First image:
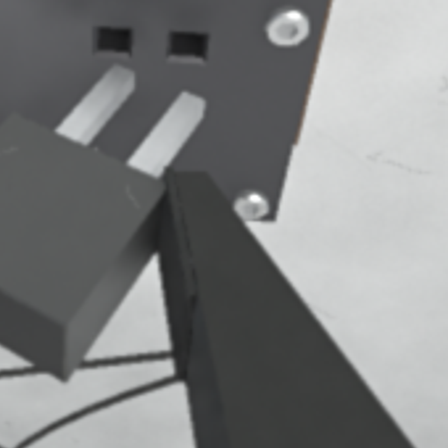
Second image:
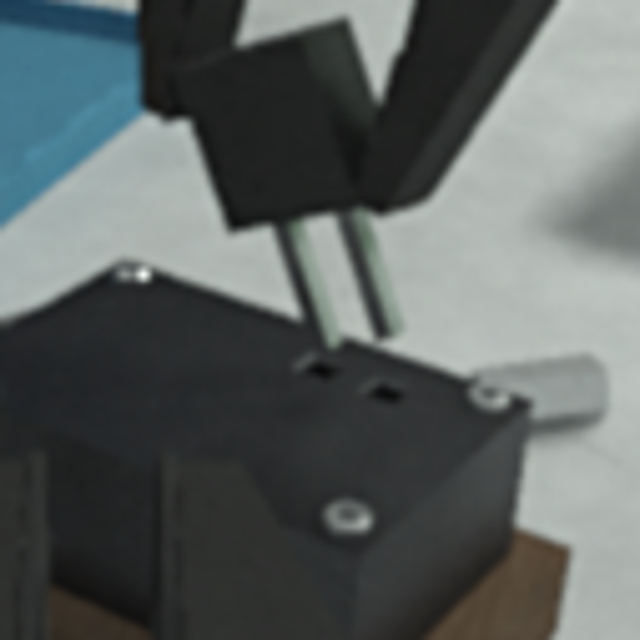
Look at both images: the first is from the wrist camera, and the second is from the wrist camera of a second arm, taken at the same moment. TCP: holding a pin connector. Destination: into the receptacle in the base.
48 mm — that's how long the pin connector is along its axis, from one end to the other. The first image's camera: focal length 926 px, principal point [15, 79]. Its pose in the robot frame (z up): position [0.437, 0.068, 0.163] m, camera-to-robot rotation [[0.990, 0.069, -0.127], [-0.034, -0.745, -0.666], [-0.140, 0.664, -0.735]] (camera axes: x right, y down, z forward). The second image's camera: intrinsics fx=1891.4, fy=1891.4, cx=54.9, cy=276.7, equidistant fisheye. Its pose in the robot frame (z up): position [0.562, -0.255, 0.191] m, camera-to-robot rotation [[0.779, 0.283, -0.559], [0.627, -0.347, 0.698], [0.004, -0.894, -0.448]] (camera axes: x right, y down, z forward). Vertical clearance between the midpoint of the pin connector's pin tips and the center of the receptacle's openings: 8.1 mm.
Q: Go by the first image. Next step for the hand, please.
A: Tilt the pin connector's back end 26 degrees right, pivoting on its tip. Move the pin connector 1.7 mm left and 2.4 mm closer to the camera. Then push it straight in.
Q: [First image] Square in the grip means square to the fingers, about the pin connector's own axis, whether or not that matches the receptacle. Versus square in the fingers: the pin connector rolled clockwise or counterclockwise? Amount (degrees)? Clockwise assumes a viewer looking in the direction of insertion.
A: Counterclockwise, 1 degree
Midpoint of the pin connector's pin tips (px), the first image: [158, 90]
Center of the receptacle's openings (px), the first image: [149, 45]
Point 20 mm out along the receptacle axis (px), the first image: [144, 132]
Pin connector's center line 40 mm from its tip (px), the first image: [15, 266]
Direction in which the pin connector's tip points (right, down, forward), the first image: [0.56, -0.57, 0.61]
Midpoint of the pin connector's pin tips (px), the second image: [358, 341]
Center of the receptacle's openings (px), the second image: [352, 377]
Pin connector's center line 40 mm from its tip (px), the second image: [275, 92]
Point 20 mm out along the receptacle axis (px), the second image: [362, 262]
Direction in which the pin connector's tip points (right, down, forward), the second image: [0.34, 0.93, 0.16]
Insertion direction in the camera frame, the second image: [0.00, 0.89, 0.45]
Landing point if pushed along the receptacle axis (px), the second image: [354, 387]
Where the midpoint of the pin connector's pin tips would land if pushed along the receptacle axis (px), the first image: [159, 56]
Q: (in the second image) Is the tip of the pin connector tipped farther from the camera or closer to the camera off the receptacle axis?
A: Closer
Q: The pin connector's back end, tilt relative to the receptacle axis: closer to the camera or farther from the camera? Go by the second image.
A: Farther
